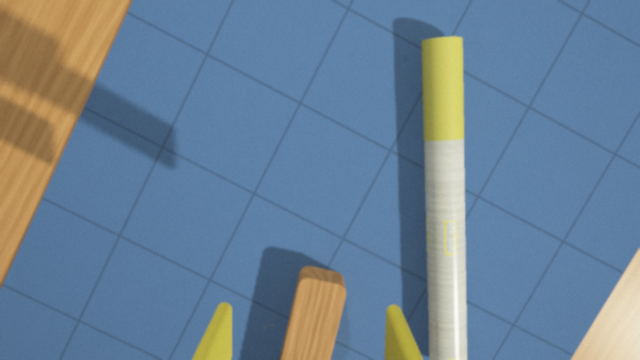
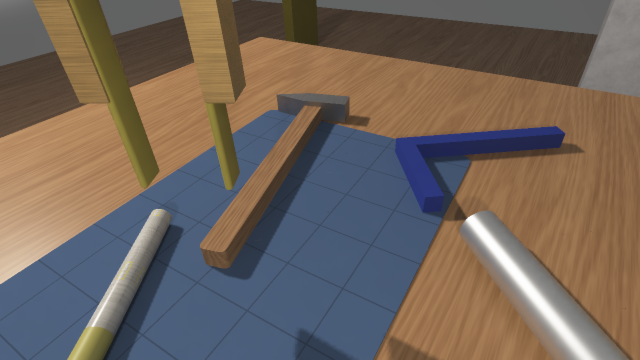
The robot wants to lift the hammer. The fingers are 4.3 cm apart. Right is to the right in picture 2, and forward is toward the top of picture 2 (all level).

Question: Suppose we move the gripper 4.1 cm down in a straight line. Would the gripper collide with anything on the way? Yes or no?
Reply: No
